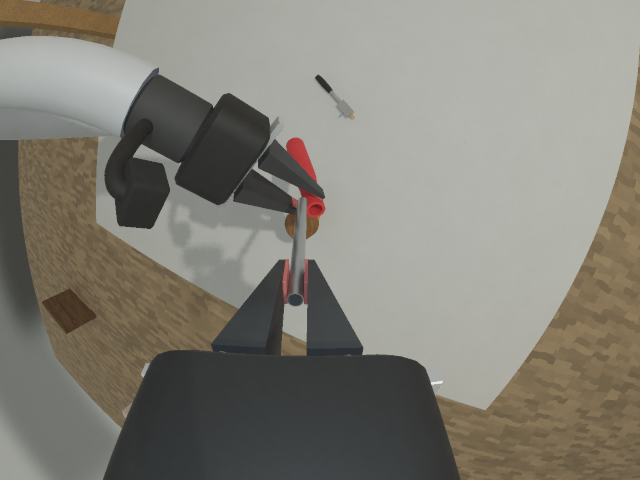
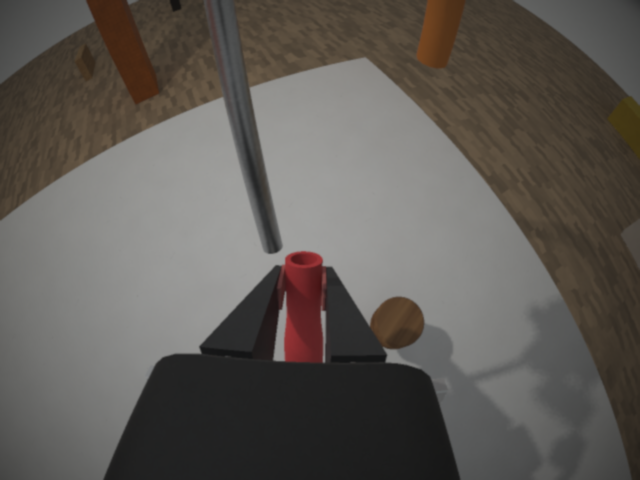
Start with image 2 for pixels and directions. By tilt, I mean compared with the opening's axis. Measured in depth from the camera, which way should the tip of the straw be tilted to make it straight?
Toward the camera
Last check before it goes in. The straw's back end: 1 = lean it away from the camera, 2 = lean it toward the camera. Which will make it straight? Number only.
1
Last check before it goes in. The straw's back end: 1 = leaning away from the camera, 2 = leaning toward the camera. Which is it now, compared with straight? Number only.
2
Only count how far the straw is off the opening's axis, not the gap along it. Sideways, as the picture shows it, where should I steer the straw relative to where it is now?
Further right
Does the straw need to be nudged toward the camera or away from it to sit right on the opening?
Away from it
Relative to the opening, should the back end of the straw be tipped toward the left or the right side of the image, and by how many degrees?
Toward the right side, 8 degrees
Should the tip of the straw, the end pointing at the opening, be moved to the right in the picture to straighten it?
No
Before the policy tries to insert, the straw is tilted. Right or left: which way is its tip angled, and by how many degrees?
Right, 8 degrees
